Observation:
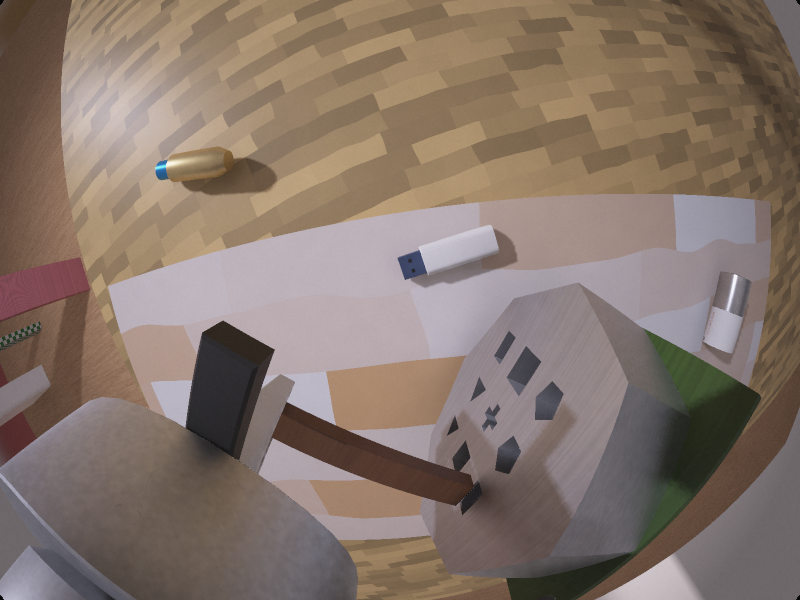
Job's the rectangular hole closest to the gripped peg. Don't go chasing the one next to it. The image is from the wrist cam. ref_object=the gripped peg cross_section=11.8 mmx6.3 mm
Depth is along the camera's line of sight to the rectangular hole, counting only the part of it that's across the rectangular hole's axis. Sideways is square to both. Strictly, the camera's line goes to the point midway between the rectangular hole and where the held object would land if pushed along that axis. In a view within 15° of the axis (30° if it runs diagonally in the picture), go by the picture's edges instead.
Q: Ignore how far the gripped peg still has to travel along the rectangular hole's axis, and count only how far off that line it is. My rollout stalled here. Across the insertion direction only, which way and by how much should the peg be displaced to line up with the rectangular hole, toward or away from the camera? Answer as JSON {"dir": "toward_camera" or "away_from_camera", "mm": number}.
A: {"dir": "toward_camera", "mm": 2.2}
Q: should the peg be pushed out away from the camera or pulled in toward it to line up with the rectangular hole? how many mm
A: pulled in toward the camera, 2.2 mm
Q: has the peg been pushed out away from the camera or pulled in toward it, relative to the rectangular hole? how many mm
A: pushed out away from the camera, 2.2 mm
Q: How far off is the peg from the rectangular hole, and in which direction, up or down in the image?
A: 2.1 mm up
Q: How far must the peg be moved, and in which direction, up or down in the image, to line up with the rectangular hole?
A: 2.1 mm down
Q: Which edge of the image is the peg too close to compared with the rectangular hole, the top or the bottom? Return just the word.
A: top
